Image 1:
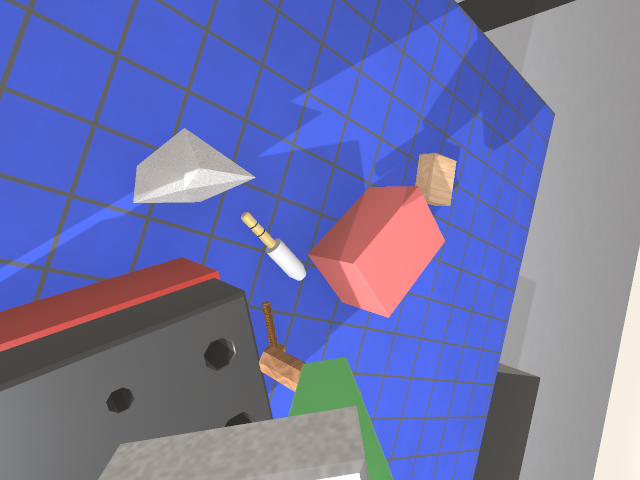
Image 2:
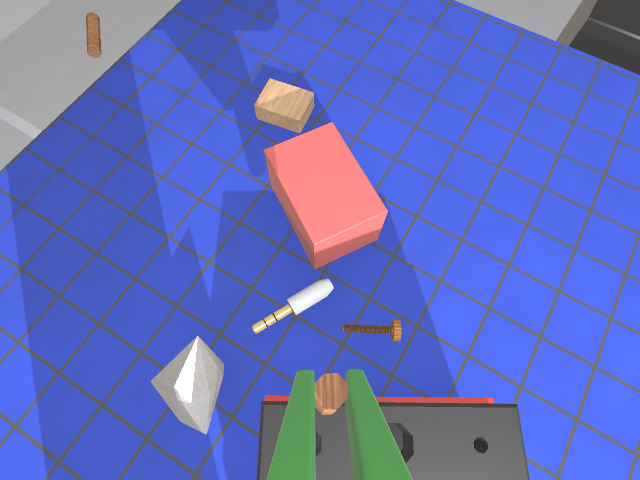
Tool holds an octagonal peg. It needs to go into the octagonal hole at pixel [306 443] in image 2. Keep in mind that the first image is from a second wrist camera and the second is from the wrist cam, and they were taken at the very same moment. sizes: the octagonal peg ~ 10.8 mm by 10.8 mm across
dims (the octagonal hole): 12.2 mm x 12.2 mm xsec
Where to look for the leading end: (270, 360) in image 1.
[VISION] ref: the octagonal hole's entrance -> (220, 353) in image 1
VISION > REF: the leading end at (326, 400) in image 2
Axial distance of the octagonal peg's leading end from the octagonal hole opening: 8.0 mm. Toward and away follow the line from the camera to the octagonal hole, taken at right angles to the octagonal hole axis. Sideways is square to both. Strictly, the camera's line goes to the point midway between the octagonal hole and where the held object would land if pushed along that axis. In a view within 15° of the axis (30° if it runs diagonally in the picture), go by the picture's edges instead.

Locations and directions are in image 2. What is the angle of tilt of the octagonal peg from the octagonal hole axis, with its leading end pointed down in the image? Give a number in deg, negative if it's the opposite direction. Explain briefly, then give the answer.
Leading end at (326, 400)
30 mm back along its center line: (329, 394)
If it were straight, that would be at (328, 400)
The difference has a component of 6.0 px up in the image
At about 2.95 px/mm, that's 6.0 / 2.95 = 2.0 mm
Its tail end leans asin(2.0 / 30) = 4° that way, so its leading end points down in the image
So: +4
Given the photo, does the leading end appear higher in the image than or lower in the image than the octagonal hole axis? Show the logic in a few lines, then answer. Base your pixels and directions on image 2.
Leading end at (326, 400), octagonal hole at (306, 443)
Gap along the axis ≈ 8.0 mm
Pushed straight in, it lands at (326, 400)
Its miss has a component of 42.9 px up in the image
Scale that way ≈ 2.47 px/mm
Offset = 42.9 / 2.47 = 17.4 mm
So: higher
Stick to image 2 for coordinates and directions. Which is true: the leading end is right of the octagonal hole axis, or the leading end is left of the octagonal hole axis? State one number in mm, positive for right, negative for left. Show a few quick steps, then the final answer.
Leading end at (326, 400), octagonal hole at (306, 443)
Gap along the axis ≈ 8.0 mm
Pushed straight in, it lands at (326, 400)
Its miss has a component of 19.6 px right
Scale that way ≈ 2.25 px/mm
Offset = 19.6 / 2.25 = 8.7 mm
So: +8.7
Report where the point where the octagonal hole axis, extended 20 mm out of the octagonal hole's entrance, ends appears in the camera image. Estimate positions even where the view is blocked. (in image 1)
(242, 371)
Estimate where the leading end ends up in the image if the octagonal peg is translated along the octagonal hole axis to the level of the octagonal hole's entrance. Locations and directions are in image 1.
(261, 354)
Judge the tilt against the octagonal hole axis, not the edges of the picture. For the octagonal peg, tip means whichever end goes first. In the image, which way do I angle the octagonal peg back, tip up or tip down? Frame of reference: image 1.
Tip up
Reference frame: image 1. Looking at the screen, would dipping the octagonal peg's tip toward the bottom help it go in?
No
